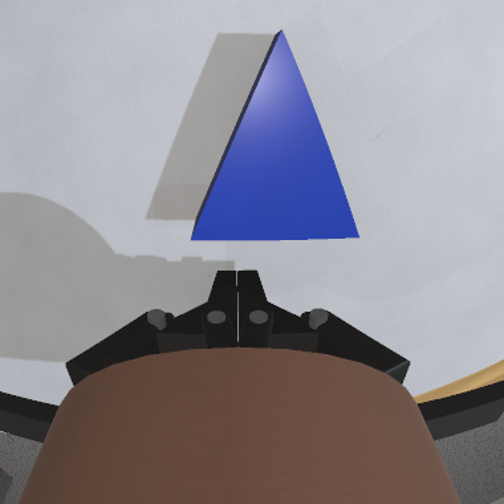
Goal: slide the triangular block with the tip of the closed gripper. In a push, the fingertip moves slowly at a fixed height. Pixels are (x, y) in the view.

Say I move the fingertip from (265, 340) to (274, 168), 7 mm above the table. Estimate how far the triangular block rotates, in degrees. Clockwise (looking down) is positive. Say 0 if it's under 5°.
0
